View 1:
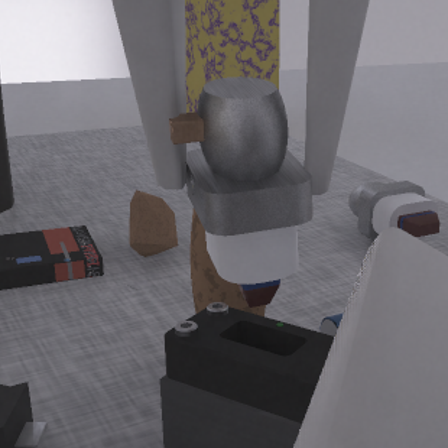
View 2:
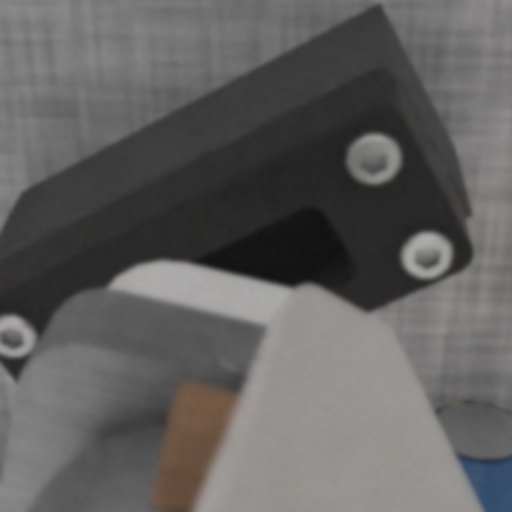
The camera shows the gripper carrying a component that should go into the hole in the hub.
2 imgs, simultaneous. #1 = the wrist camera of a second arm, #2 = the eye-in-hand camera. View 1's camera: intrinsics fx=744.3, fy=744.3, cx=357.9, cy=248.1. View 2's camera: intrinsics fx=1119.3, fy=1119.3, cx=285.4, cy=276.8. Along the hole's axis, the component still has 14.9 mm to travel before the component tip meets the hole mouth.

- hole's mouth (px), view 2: [258, 277]
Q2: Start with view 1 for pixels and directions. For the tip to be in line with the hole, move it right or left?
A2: right
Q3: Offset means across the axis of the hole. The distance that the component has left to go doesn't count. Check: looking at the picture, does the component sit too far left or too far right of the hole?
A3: Too far left
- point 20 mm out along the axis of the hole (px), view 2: [250, 361]
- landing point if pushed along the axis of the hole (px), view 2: [253, 256]
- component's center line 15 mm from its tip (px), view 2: [233, 377]
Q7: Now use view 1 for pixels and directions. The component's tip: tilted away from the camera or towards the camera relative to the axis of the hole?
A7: away
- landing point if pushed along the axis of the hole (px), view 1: [254, 341]
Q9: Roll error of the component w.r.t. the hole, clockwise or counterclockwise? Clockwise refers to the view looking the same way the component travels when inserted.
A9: clockwise
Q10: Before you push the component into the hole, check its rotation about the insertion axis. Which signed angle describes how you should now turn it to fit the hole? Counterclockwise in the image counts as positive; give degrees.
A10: +42.0°
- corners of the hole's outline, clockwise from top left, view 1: [216, 336], [241, 319], [310, 339], [287, 357]
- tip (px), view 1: [254, 294]
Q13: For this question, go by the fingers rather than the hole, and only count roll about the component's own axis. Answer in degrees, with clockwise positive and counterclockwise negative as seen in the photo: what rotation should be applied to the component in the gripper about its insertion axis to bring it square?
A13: +18.9°
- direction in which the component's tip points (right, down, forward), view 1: [0.00, 0.90, 0.44]
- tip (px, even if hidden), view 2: [247, 315]
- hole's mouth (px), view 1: [263, 337]
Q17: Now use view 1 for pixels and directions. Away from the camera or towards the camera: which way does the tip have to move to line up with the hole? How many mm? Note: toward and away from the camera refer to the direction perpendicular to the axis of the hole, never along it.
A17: 2.0 mm away
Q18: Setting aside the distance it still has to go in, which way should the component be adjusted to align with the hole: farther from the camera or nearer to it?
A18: Farther
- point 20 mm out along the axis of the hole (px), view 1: [263, 275]
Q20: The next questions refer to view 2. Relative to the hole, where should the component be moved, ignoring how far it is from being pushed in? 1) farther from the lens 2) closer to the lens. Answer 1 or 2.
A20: 1
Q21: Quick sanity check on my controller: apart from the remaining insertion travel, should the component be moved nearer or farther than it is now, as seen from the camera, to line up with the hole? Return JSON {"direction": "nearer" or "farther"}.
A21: {"direction": "farther"}
